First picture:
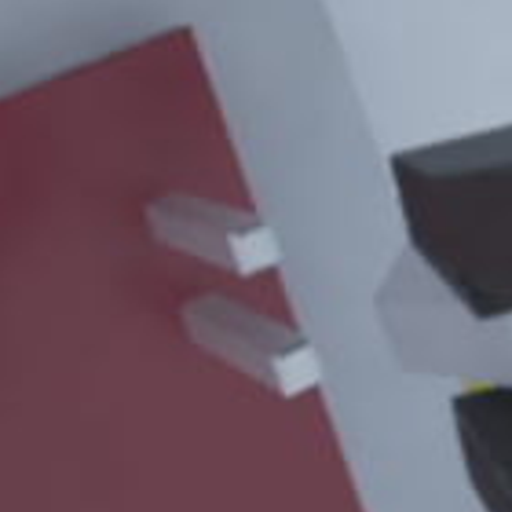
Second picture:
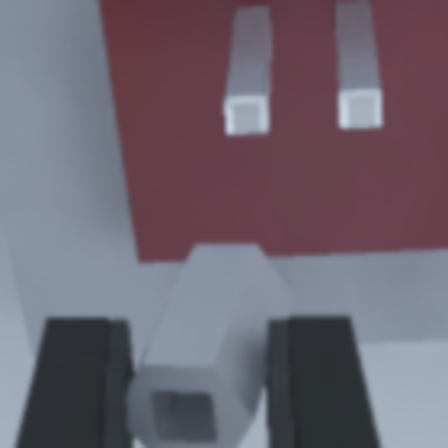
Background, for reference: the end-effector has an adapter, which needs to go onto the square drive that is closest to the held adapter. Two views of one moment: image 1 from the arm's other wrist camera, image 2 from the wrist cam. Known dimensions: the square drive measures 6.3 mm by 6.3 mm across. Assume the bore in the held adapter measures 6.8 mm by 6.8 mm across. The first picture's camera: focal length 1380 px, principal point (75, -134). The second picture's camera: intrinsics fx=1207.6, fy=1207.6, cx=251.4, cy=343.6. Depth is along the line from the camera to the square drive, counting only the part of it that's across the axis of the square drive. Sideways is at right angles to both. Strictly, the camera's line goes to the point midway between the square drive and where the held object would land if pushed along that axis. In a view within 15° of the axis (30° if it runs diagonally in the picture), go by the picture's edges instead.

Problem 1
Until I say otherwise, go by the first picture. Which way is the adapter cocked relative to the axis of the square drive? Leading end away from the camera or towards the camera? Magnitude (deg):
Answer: Away, 3°
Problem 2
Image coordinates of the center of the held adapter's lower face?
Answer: (434, 310)
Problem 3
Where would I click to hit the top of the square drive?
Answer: (257, 247)
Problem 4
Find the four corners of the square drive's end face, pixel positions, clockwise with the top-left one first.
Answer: (235, 237), (267, 222), (279, 257), (247, 272)
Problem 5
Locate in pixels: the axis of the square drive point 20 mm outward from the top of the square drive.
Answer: (318, 269)
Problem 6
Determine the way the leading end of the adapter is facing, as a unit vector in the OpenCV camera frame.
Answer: [-0.26, 0.28, 0.93]
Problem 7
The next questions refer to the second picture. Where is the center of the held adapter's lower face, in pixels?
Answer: (231, 291)
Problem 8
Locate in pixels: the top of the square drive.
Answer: (246, 117)
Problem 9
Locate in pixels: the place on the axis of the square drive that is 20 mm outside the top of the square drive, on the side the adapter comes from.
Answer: (241, 178)
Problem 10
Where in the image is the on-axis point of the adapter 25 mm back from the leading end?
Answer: (186, 410)
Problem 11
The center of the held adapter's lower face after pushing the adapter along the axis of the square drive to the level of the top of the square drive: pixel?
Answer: (246, 118)
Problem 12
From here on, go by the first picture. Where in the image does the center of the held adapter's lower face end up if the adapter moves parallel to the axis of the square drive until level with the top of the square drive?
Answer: (256, 247)
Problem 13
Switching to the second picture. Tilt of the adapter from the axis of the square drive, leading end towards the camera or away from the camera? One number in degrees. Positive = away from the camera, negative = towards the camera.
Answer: 1
